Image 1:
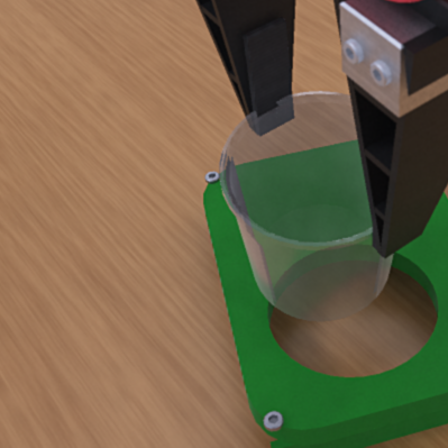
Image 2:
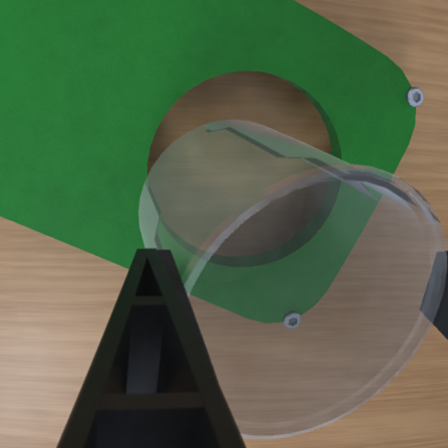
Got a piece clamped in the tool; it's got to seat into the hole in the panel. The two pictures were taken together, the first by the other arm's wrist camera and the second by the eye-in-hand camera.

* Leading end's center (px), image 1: (321, 259)
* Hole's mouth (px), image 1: (352, 305)
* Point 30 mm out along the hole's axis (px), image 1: (349, 239)
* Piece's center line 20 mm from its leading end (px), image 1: (320, 223)
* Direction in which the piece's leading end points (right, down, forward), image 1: [-0.01, 0.65, 0.76]
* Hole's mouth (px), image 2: (248, 173)
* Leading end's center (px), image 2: (226, 207)
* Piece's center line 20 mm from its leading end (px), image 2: (258, 245)
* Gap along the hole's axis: 0.0174 m
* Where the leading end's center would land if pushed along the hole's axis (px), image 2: (215, 188)
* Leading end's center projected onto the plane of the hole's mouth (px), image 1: (324, 296)

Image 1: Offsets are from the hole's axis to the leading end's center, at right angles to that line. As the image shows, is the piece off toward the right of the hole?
No

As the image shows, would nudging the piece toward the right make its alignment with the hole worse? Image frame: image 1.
No

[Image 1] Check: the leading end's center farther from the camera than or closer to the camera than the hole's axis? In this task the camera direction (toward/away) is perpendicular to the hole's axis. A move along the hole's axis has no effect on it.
Farther

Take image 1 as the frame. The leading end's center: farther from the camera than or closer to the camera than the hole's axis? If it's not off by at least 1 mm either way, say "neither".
Farther

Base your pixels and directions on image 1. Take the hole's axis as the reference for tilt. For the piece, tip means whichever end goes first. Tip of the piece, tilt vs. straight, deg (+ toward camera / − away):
-11.4°

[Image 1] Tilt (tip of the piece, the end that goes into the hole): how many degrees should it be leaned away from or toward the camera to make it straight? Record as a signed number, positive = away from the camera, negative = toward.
-11.4°

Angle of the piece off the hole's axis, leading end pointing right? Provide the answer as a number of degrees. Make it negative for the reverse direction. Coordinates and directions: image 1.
-1.6
